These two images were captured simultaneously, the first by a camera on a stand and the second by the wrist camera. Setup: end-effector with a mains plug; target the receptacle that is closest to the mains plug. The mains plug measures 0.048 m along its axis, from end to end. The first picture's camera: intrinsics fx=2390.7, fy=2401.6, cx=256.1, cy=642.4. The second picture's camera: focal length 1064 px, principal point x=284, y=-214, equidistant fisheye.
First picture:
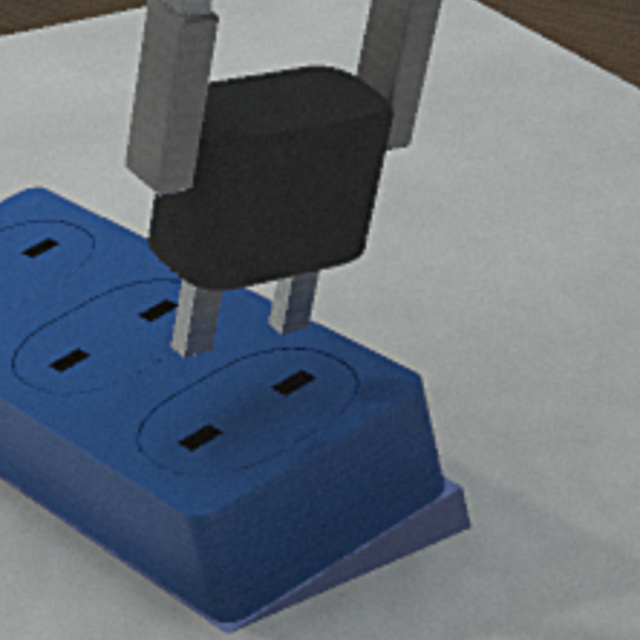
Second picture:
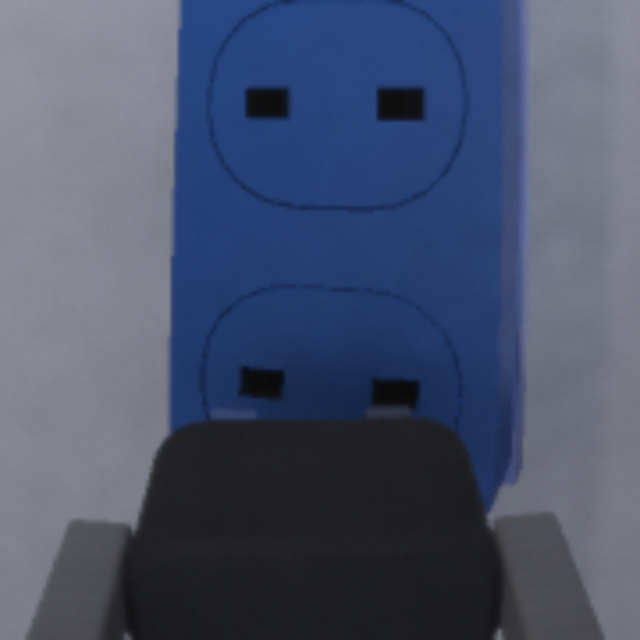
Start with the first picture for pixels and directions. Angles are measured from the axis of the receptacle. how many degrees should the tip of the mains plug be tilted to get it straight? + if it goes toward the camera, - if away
+4.2°

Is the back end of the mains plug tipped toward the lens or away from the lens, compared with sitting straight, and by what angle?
Toward the lens, 4.2°

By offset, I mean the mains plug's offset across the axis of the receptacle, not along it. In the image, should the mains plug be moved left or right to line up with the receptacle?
Left

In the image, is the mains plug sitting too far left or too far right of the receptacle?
Right

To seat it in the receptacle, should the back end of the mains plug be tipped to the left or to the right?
left

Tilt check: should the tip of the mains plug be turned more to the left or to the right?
right
